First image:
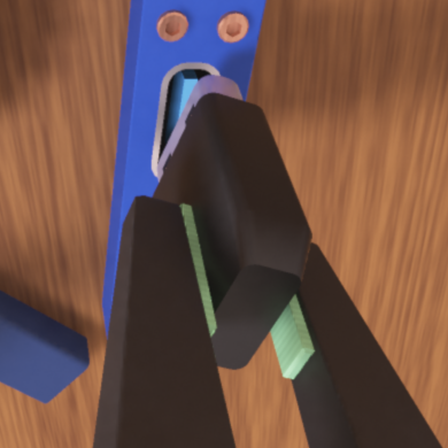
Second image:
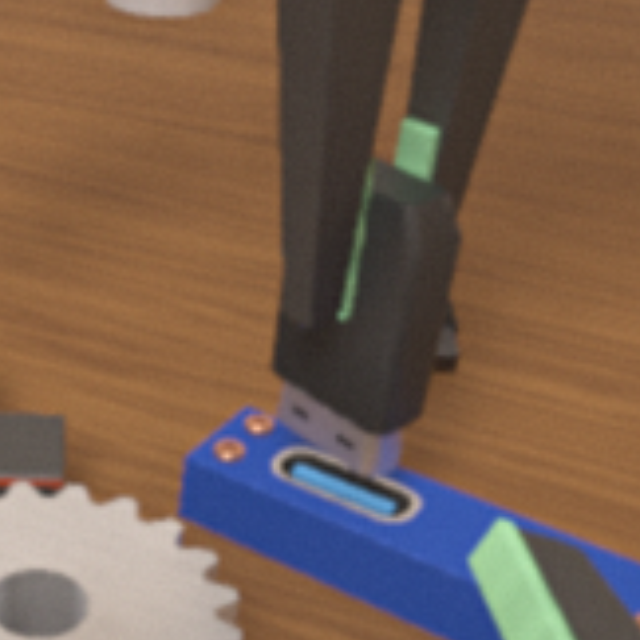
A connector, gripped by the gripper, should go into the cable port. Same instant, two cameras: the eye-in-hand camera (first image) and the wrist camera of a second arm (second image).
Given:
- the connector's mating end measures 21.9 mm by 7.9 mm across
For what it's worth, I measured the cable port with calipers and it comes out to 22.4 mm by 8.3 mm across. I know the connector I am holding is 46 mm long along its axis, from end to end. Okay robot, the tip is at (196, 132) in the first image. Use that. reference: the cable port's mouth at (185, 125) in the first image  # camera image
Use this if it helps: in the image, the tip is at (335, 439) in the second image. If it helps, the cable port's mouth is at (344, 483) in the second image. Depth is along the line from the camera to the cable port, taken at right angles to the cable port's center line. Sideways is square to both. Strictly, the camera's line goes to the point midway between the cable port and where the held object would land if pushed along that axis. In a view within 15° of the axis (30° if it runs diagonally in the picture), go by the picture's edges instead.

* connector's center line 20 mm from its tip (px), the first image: (213, 199)
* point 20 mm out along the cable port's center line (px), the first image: (207, 187)
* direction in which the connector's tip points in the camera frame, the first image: [0.00, -0.62, 0.79]
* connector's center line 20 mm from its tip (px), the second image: (354, 335)
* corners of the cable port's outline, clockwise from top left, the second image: (271, 469), (296, 447), (419, 498), (396, 522)
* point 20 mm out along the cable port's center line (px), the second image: (365, 380)
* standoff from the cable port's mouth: 7 mm
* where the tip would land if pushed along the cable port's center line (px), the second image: (328, 476)
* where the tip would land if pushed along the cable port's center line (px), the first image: (188, 111)
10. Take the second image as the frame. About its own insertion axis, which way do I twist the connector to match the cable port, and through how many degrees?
Counterclockwise, through 16 degrees.
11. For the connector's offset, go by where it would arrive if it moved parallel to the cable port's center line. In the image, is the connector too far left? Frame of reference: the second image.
Yes
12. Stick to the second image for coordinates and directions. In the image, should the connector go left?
No
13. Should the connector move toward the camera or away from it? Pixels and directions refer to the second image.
toward
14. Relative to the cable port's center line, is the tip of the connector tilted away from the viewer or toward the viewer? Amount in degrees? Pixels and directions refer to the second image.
3 deg away
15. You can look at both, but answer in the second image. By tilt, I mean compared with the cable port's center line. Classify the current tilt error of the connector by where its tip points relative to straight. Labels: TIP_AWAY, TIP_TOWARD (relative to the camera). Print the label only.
TIP_AWAY
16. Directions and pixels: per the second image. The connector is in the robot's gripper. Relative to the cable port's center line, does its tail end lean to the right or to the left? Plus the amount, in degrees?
1 deg left
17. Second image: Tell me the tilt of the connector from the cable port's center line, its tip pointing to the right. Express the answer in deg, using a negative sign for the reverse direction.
1
